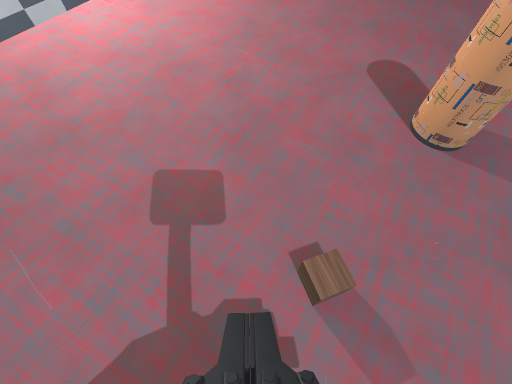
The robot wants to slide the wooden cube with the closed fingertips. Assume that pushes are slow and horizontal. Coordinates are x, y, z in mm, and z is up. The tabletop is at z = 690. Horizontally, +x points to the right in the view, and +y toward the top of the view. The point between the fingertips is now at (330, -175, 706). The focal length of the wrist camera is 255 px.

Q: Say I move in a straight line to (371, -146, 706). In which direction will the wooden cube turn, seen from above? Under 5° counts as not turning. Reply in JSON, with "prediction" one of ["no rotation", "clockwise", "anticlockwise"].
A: {"prediction": "clockwise"}

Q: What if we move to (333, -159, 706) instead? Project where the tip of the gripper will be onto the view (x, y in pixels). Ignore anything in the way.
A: (254, 291)

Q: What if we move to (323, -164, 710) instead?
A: (237, 300)

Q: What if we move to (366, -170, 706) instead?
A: (310, 311)

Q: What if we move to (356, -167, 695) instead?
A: (291, 308)
